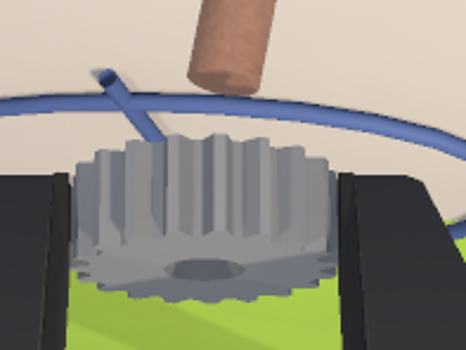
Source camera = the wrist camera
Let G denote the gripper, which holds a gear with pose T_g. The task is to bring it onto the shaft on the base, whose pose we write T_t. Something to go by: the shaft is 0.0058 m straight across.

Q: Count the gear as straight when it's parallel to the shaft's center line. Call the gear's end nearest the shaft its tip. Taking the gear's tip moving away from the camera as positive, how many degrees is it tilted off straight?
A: 3°
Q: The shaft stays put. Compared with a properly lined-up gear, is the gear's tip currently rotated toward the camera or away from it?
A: The tip is rotated 3° away from the camera.
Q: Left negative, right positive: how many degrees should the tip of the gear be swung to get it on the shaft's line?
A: 11°
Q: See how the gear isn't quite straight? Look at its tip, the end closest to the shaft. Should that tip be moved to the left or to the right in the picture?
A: Right
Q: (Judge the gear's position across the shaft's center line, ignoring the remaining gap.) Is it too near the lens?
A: Yes
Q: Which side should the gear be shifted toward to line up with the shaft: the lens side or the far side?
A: the far side
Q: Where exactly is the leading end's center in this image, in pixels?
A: (204, 178)
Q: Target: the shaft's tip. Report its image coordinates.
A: (223, 82)
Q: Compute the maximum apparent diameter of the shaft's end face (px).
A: 73 px
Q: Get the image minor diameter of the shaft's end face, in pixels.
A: 25 px
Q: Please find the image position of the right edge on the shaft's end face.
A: (259, 89)
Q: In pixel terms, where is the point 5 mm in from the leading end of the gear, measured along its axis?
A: (204, 242)
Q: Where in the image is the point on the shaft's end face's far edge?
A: (220, 94)
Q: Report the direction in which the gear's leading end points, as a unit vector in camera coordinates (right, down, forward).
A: [0.00, -0.96, 0.28]
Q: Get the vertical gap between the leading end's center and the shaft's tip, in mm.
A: 8.9 mm
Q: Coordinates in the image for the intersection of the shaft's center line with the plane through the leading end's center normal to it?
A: (201, 189)
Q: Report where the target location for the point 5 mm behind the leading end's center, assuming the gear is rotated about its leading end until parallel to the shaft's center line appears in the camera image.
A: (192, 241)
